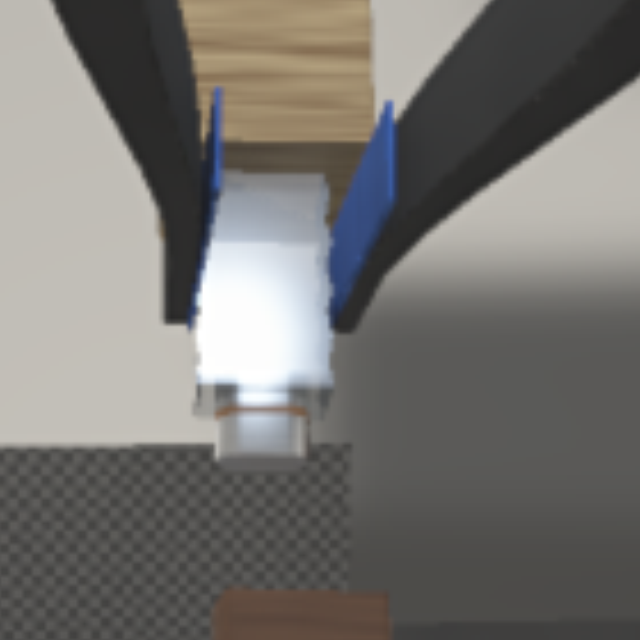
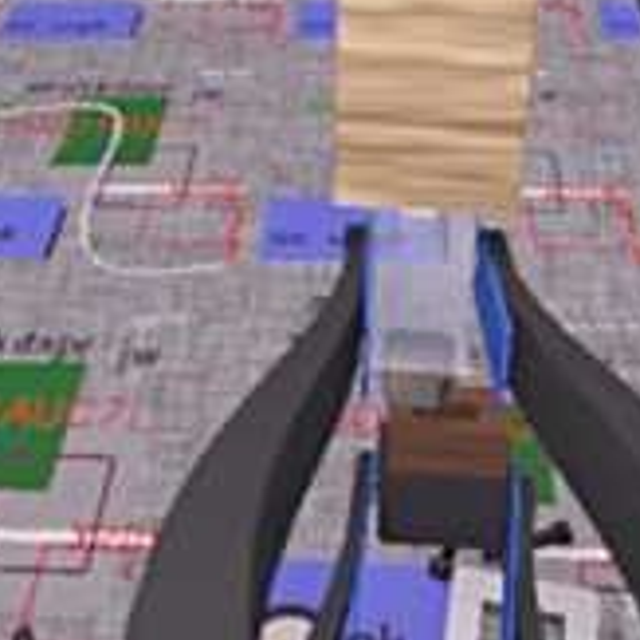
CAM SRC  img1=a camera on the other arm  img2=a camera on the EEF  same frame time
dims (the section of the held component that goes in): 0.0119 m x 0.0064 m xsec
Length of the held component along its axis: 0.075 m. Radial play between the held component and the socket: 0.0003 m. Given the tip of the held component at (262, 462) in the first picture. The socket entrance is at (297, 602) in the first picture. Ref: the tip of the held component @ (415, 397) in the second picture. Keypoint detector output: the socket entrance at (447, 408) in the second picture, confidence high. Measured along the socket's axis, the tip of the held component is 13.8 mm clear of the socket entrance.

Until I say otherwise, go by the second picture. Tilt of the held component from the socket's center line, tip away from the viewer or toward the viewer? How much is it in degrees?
Toward, 2 deg
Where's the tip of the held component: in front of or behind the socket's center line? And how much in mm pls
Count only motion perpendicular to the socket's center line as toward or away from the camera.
In front, 19.7 mm
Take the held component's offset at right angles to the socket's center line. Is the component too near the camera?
Yes
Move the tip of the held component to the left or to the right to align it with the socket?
Right
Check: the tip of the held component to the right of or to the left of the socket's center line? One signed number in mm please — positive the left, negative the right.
+5.7
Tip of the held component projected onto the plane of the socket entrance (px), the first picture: (263, 570)
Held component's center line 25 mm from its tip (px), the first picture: (260, 278)
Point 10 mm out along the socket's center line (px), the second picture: (450, 362)
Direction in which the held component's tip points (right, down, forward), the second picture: [-0.02, 0.95, 0.31]
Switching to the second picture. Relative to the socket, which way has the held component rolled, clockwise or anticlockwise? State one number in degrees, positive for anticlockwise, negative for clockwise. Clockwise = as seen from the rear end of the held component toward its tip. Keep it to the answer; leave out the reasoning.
-4
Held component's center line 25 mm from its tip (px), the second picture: (423, 257)
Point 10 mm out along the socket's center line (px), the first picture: (296, 533)
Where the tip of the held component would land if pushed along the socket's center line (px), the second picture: (411, 468)
